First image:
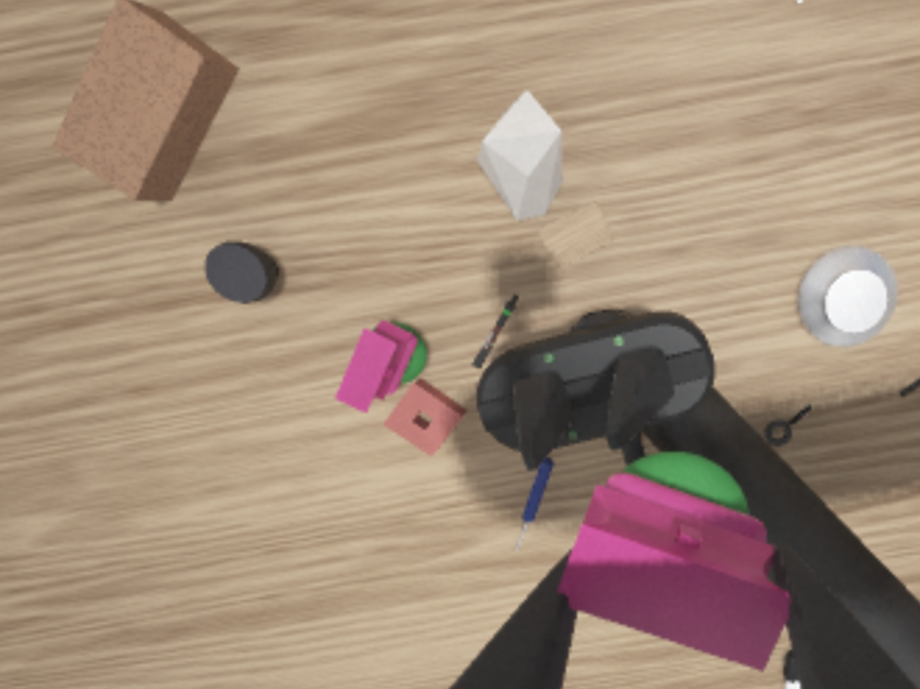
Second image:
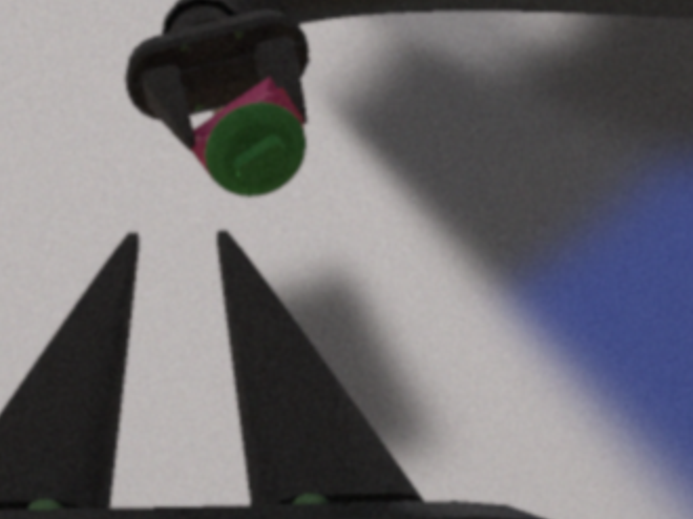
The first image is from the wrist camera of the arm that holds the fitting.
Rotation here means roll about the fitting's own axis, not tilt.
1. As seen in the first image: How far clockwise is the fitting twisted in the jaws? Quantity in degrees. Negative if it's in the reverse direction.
+22
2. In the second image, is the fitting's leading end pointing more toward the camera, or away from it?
toward
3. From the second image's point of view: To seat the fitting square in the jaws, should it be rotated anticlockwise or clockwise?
clockwise
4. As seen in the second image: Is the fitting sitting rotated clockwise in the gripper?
no
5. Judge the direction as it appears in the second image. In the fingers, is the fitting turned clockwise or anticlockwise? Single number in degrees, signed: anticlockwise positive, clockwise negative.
+22
